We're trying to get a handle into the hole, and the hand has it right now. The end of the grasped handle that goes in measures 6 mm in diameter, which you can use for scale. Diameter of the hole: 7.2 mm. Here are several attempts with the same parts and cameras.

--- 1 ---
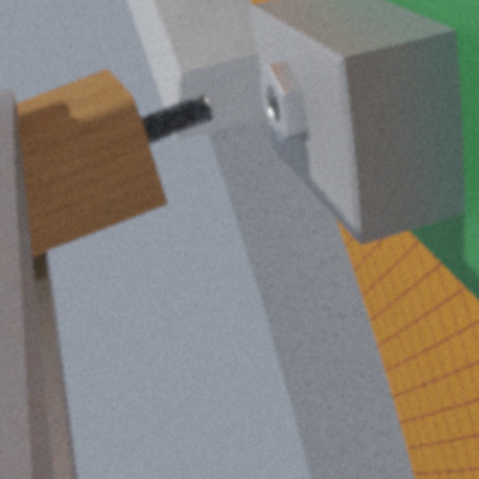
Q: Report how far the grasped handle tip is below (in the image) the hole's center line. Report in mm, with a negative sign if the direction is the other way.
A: -2.7
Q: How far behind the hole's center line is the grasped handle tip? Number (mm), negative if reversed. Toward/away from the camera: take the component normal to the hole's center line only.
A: 5.8
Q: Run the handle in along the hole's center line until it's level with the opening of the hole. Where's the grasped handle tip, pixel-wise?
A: (261, 92)

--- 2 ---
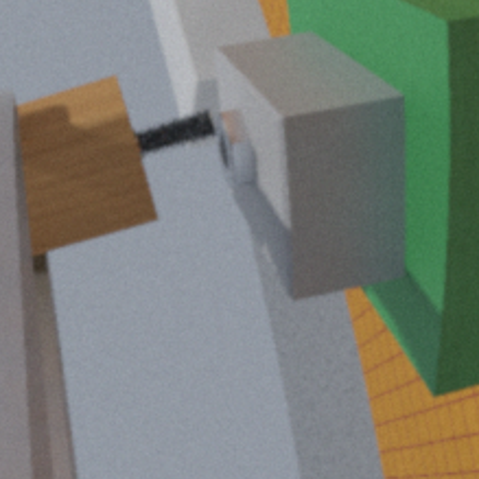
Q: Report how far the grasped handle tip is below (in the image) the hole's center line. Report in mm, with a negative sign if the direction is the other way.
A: -5.7
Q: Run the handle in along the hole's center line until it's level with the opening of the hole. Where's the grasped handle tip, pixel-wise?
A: (219, 120)

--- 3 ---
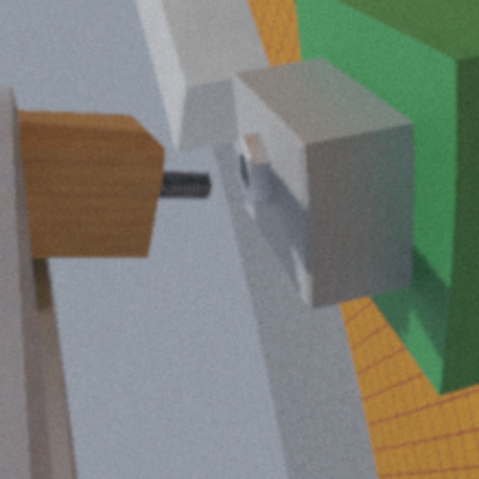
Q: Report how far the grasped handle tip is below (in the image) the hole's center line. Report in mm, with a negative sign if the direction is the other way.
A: 1.4
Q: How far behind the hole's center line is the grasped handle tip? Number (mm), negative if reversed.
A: 1.1
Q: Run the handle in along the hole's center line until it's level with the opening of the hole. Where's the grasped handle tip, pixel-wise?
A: (244, 178)

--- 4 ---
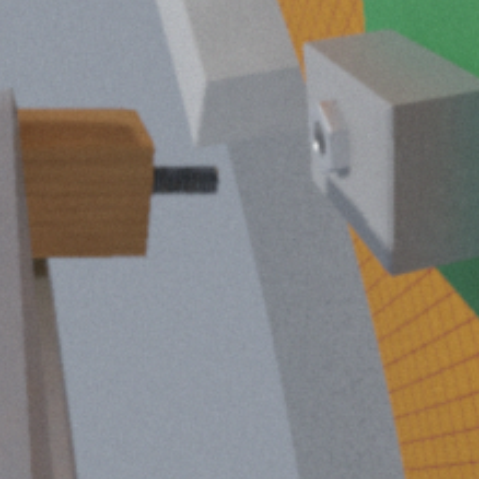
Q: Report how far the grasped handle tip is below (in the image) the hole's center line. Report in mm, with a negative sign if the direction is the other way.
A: 4.2
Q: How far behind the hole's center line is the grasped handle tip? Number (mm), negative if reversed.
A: -2.1
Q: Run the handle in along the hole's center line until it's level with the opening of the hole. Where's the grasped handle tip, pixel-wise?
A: (326, 159)
